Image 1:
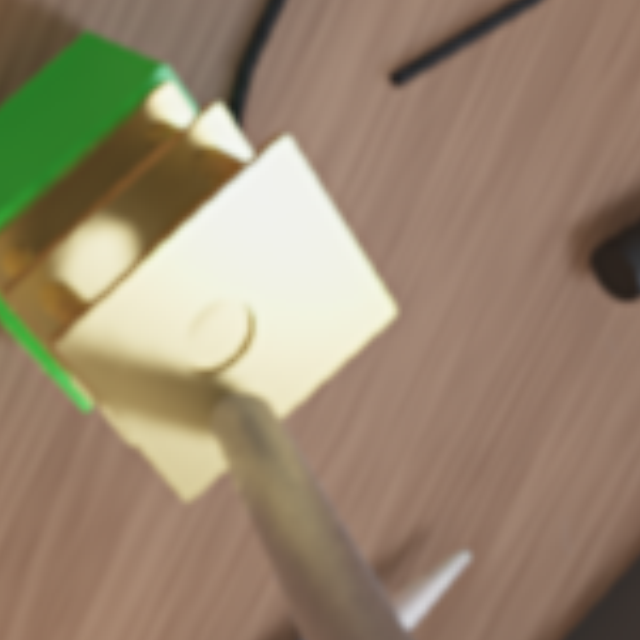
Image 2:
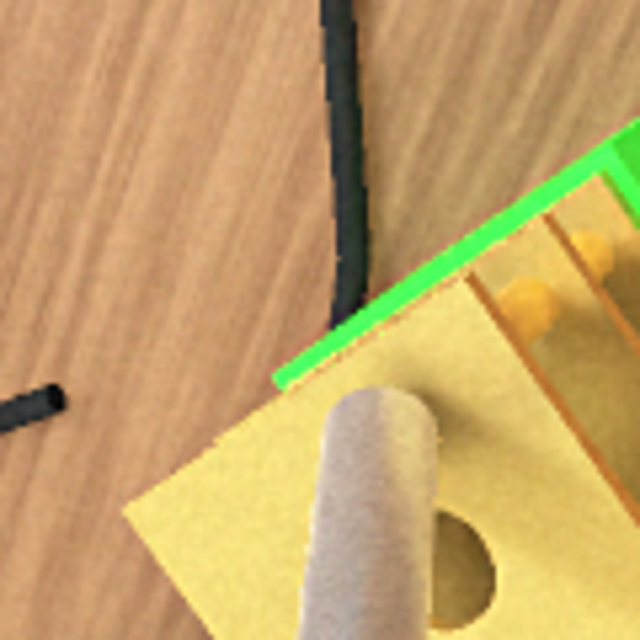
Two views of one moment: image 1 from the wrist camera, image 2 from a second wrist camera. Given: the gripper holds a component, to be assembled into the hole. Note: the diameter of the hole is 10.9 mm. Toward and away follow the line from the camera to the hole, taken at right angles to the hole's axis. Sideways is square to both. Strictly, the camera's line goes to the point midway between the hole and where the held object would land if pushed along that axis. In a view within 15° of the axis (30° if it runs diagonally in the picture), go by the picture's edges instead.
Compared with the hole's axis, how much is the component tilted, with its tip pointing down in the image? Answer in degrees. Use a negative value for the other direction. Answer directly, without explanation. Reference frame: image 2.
-21.0
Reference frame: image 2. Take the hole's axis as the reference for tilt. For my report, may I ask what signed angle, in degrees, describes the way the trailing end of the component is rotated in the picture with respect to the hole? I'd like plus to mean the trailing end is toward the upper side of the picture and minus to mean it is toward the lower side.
-21.0°
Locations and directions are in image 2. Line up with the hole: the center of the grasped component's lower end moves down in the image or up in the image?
down
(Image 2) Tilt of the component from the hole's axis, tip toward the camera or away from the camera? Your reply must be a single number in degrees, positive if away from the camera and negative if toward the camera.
9.6
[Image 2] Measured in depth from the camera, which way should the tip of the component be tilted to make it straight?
Toward the camera
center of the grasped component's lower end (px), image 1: (243, 422)
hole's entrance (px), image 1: (220, 336)
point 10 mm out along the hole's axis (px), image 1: (262, 368)
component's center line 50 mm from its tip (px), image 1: (344, 615)
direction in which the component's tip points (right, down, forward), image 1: [0.00, -0.24, 0.97]
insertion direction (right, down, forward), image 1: [-0.37, -0.34, 0.86]
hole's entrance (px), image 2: (433, 569)
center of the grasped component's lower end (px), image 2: (380, 437)
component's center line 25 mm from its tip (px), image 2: (365, 617)
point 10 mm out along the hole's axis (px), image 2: (381, 621)
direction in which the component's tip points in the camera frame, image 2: [-0.03, -0.50, 0.87]
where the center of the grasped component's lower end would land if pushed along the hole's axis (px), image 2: (395, 424)
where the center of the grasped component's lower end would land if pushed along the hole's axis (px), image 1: (232, 413)
